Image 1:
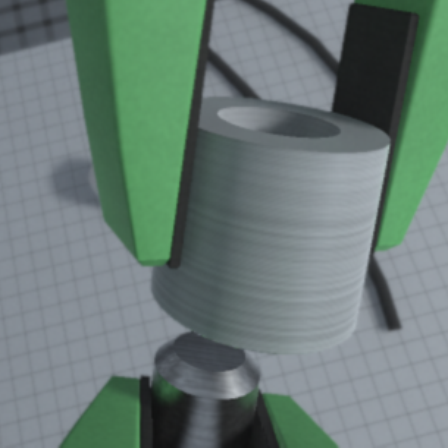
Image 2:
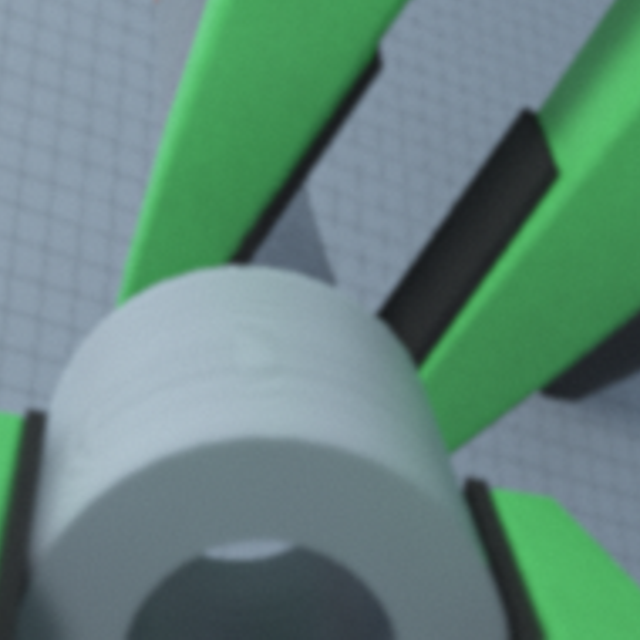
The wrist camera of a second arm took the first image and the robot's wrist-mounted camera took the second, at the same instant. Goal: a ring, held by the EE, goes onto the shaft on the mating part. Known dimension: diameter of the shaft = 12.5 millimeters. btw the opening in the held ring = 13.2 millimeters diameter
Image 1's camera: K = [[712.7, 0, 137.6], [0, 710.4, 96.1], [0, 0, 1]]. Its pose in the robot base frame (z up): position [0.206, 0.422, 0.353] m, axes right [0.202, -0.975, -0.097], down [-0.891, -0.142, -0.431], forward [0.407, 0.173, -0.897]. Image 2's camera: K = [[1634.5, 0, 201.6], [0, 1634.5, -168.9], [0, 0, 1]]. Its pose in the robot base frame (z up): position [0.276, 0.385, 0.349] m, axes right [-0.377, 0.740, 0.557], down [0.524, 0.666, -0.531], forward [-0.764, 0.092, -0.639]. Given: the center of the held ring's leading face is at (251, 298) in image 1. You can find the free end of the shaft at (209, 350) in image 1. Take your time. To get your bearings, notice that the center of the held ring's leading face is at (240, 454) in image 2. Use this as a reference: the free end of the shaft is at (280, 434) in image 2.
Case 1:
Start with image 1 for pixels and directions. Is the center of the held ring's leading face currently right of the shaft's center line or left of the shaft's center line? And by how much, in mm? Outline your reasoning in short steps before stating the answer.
Leading end at (251, 298), shaft at (209, 350)
Gap along the axis ≈ 7.3 mm
Pushed straight on, it lands at (242, 355)
Its miss has a component of 33.6 px right
Scale that way ≈ 8.71 px/mm
Offset = 33.6 / 8.71 = 3.9 mm
Answer: Right, 3.9 mm
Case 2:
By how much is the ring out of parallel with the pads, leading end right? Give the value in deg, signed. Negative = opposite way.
0
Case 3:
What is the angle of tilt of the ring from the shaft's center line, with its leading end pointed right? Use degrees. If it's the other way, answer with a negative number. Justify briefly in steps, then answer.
Leading end at (251, 298)
20 mm back along its center line: (277, 130)
If it were straight, that would be at (276, 131)
The difference has a component of 0.6 px right
At about 9.41 px/mm, that's 0.6 / 9.41 = 0.1 mm
Its back end leans asin(0.1 / 20) = 0° that way
Answer: 0
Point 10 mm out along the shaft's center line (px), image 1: (220, 272)
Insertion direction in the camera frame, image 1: [-0.10, 0.97, 0.22]
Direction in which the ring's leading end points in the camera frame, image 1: [-0.11, 0.97, 0.20]
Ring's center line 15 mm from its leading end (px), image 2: (253, 600)
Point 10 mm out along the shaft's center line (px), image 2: (295, 515)
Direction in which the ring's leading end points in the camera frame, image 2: [-0.02, -0.11, 0.99]
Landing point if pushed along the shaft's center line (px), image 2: (233, 399)
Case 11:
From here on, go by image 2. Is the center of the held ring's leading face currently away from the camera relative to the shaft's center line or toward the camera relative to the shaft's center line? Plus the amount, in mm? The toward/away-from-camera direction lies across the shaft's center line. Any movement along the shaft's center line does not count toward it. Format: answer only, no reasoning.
Toward, 2.8 mm
